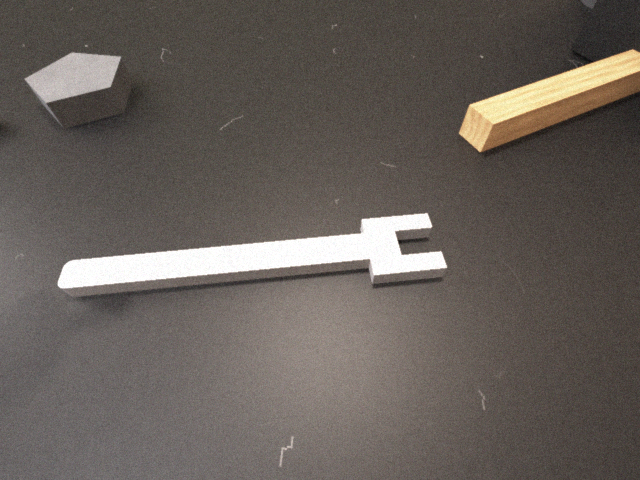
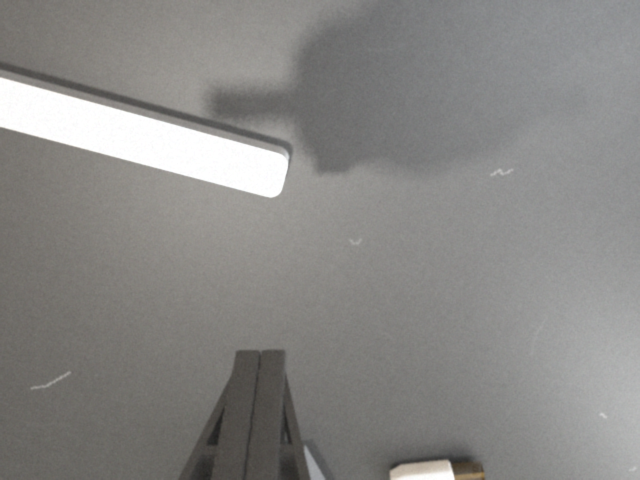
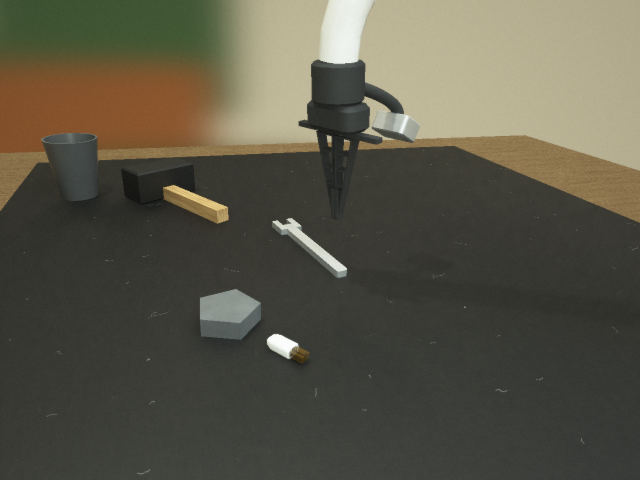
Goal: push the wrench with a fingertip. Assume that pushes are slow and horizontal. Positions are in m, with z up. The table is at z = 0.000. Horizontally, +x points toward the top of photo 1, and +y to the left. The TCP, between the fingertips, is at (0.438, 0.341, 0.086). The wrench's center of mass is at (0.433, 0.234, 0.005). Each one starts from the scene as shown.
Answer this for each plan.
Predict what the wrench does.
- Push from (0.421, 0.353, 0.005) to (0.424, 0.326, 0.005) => It slides along with almost no turn.
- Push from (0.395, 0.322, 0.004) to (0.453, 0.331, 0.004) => It slides, and turns clockwise by about 20° (seen from above).
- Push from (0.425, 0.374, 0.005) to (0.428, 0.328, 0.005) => It slides along with almost no turn.
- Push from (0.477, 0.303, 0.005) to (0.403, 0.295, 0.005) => It slides, and turns counterclockwise by about 20° (seen from above).
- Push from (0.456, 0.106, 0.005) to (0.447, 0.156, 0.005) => It slides along with almost no turn.
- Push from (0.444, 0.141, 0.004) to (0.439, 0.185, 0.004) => It slides along with almost no turn.
